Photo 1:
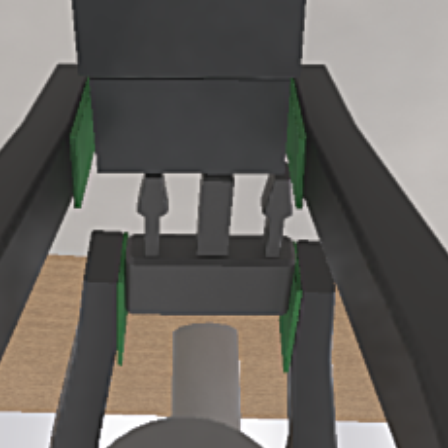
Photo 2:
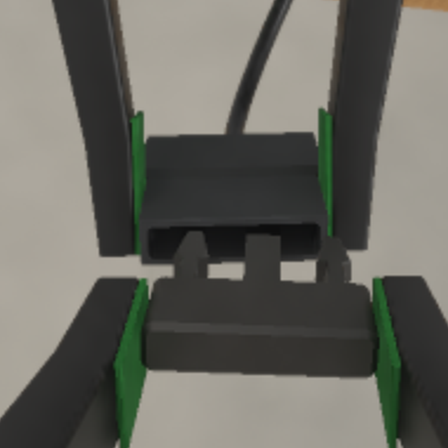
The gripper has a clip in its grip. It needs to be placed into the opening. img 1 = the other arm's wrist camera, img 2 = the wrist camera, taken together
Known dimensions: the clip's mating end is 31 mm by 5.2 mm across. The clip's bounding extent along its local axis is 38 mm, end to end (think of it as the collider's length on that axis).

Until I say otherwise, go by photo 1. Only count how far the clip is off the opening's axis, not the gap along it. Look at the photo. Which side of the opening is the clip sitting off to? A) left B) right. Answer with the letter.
B
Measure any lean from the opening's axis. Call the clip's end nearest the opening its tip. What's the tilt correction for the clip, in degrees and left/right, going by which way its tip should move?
3° left
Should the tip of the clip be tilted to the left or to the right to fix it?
The tip should be tilted to the left.
